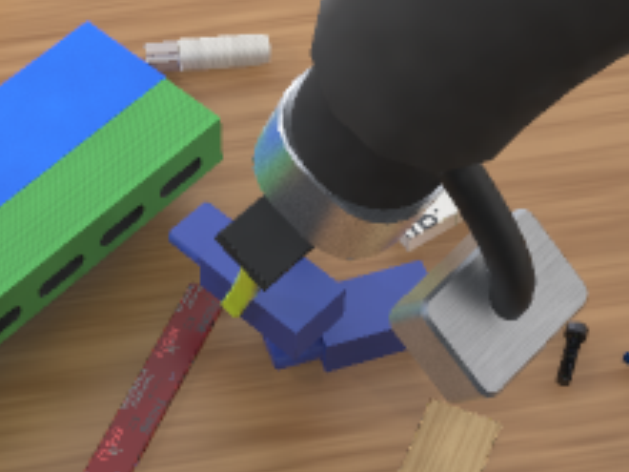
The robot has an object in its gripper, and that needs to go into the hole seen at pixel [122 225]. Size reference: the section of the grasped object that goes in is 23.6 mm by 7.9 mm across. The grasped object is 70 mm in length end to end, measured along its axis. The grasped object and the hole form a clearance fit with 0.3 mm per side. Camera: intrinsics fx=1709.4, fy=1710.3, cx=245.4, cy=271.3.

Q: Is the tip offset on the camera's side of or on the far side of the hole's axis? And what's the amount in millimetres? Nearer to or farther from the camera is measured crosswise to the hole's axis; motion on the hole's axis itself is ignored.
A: Can't tell exactly from this view: somewhere between 4 mm to the camera's side and 7 mm to the far side. A closer look or another angle would help.

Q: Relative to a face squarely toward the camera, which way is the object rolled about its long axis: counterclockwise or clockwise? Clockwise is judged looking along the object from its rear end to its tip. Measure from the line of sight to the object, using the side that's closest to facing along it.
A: clockwise

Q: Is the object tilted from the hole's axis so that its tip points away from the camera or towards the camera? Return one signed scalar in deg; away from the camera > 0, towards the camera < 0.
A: -1
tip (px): (188, 221)
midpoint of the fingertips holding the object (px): (258, 285)
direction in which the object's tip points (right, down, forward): [-0.73, -0.57, 0.39]
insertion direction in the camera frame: [-0.73, -0.55, 0.41]
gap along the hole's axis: 21 mm
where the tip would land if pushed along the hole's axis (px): (151, 193)
